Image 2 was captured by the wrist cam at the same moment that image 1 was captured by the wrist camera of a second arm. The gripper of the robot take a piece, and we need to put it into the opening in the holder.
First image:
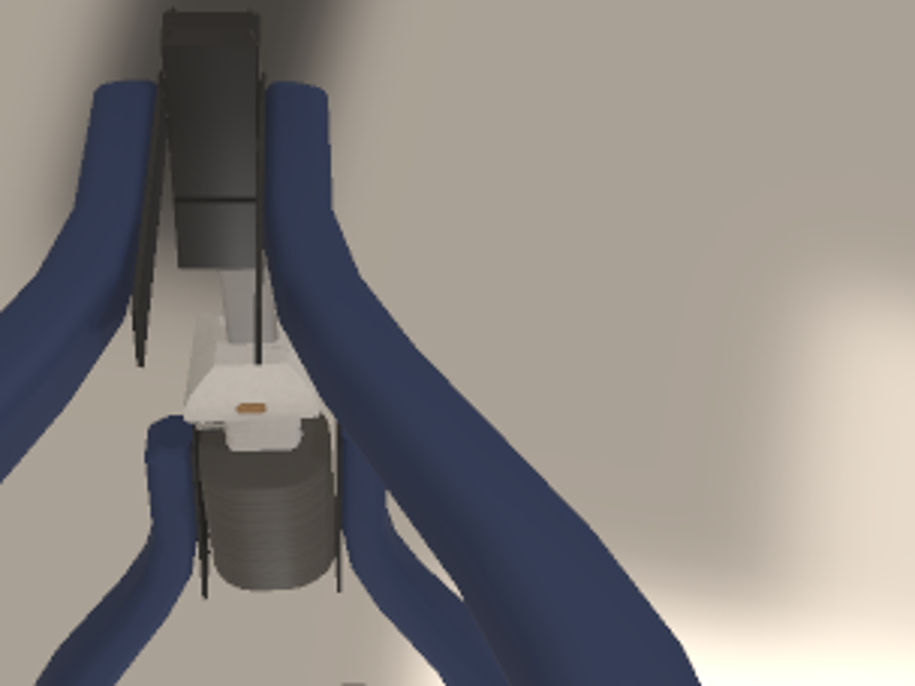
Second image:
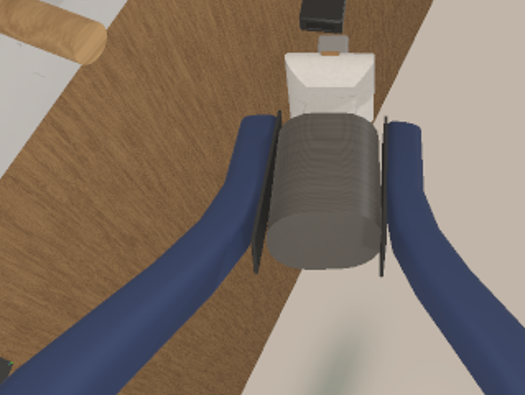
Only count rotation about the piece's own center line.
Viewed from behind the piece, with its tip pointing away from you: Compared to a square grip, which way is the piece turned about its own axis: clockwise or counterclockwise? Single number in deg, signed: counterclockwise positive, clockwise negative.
2
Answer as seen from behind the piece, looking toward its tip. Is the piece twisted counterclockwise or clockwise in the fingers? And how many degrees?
counterclockwise, 2 degrees
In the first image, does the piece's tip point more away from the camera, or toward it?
toward
